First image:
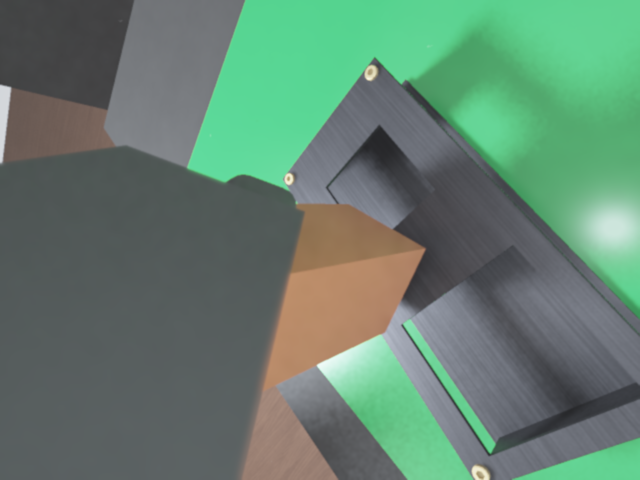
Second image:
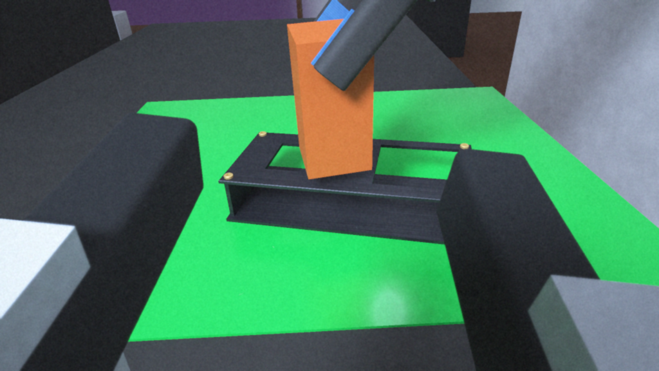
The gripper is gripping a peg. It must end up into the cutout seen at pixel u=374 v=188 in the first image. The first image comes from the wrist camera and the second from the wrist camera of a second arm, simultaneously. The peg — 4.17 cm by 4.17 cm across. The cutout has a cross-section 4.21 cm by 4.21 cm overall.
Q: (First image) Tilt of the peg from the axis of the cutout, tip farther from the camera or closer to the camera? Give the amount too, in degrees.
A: 3° closer
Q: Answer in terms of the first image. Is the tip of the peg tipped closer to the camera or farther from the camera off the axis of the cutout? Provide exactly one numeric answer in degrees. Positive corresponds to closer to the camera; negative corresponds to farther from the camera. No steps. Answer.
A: +3
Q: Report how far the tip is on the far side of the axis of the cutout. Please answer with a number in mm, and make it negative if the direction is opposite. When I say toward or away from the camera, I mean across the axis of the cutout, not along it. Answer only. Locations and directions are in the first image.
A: -4.0
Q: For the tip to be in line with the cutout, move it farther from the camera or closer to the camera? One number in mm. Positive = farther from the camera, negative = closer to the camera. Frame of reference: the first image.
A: +4.0
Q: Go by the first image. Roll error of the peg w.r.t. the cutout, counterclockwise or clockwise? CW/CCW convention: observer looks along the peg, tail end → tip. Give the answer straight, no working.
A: counterclockwise
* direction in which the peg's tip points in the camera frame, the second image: [0.04, 0.81, 0.58]
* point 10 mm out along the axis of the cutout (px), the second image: (299, 145)
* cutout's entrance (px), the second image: (300, 157)
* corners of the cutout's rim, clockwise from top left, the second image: (282, 143), (333, 146), (321, 173), (264, 168)
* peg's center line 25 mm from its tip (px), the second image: (332, 124)
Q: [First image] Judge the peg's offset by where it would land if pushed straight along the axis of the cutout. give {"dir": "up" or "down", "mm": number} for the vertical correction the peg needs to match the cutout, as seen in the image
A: {"dir": "up", "mm": 35.8}
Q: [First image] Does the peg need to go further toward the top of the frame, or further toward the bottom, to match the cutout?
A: Further toward the top
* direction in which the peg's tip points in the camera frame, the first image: [0.67, -0.07, 0.74]
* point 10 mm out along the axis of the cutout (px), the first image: (362, 186)
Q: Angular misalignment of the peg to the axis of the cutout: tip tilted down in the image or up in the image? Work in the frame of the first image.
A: up
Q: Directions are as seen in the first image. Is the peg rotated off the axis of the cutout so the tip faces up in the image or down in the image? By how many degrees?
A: 2° up
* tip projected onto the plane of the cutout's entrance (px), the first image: (380, 264)
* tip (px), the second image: (333, 157)
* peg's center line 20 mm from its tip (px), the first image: (337, 272)
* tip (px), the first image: (366, 266)
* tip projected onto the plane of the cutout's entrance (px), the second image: (334, 173)
